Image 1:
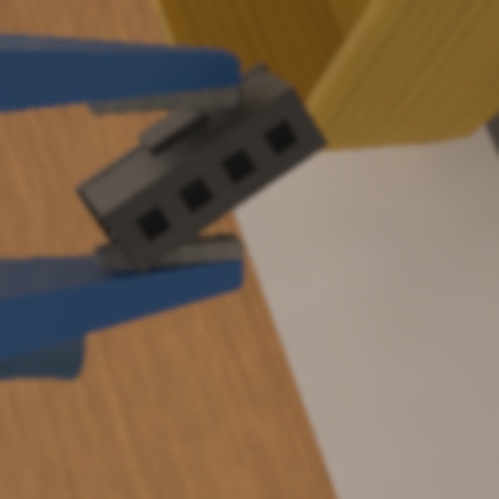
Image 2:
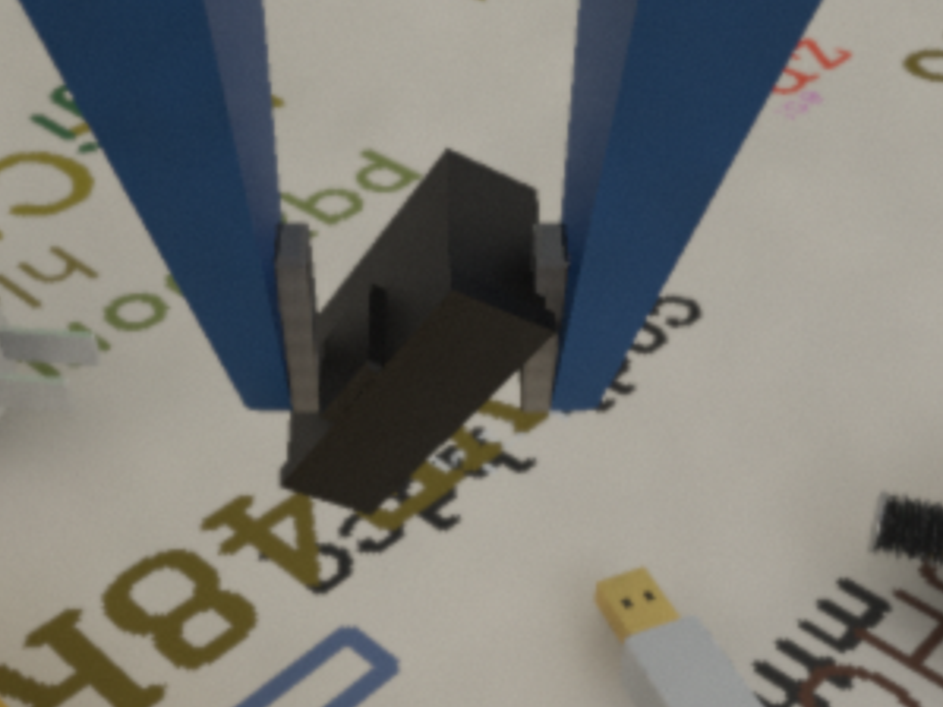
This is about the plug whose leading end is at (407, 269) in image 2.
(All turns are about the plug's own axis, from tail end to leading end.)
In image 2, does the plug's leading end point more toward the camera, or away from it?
away
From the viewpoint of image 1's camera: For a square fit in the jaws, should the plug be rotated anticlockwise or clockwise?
clockwise
